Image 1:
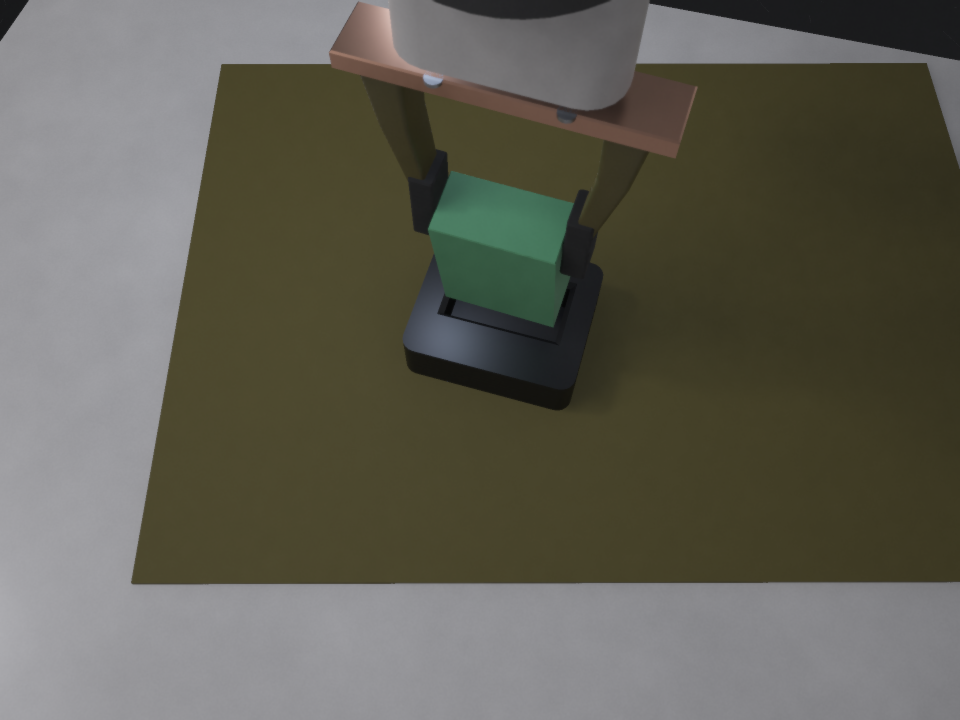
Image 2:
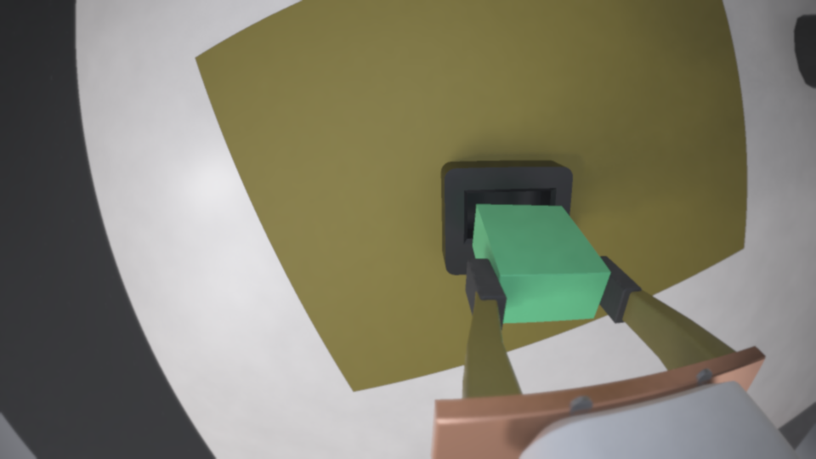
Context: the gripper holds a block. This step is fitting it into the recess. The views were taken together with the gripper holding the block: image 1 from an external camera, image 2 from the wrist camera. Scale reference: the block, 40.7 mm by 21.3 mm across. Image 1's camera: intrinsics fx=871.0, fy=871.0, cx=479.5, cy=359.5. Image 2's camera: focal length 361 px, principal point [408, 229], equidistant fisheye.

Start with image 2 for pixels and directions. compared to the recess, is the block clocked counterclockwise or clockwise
clockwise
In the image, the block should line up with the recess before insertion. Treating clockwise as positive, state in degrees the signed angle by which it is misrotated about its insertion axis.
+2.7°
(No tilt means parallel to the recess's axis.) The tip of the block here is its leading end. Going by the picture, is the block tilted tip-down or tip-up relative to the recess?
tip-up
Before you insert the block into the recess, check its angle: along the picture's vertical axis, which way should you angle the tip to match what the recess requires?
Down
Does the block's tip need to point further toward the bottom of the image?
Yes
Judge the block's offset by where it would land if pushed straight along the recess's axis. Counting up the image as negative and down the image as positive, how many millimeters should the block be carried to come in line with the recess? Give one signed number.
-1 mm
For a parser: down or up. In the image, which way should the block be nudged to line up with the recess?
up
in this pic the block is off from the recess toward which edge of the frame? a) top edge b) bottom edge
b
